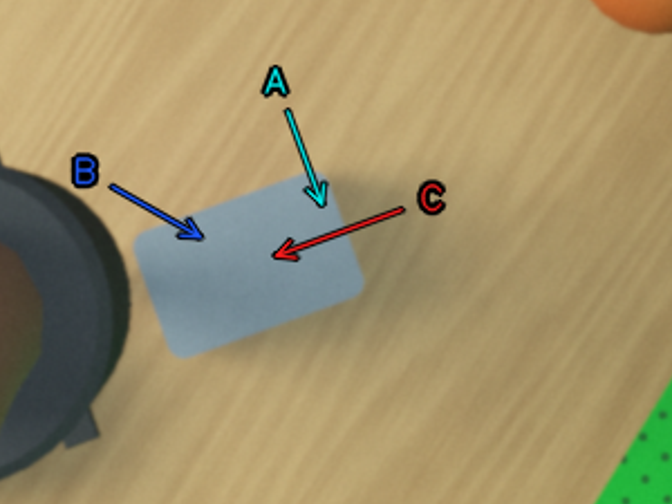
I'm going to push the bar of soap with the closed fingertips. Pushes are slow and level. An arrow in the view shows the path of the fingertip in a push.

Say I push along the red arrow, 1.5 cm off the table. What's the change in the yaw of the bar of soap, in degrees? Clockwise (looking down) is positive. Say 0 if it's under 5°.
0

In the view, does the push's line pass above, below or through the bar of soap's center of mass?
Through it

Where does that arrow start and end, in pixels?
From (402, 209) to (276, 255)
